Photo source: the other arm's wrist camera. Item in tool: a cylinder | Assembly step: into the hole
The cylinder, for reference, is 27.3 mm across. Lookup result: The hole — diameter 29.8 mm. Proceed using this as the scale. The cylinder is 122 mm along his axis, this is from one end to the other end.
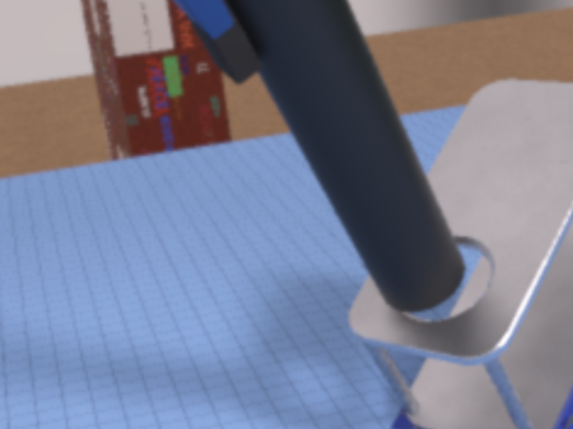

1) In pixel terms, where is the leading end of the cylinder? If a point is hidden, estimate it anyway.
x=424, y=281
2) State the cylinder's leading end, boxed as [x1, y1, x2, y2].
[388, 251, 460, 311]
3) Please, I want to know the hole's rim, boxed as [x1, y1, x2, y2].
[396, 240, 489, 316]
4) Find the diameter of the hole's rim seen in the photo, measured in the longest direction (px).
97
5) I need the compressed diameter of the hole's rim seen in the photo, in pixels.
69
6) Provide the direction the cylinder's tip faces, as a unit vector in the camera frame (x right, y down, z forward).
[0.35, 0.54, 0.76]
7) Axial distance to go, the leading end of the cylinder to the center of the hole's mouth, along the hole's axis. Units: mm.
3 mm
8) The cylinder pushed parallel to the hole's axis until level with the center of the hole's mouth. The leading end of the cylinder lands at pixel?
x=427, y=286
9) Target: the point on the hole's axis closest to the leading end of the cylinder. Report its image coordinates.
x=439, y=271
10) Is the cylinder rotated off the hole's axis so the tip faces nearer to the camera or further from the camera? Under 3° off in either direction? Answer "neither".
neither
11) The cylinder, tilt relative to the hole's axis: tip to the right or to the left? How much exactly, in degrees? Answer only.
1° left
